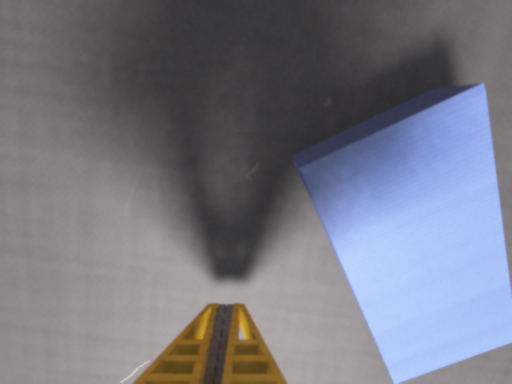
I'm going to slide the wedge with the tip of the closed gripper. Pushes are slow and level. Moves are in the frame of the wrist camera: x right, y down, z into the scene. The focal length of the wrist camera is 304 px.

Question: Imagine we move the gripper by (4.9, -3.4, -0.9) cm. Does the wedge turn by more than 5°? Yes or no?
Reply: Yes

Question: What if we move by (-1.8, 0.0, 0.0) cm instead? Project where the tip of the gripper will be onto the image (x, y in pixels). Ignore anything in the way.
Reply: (169, 311)

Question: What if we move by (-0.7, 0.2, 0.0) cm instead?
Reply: (205, 318)
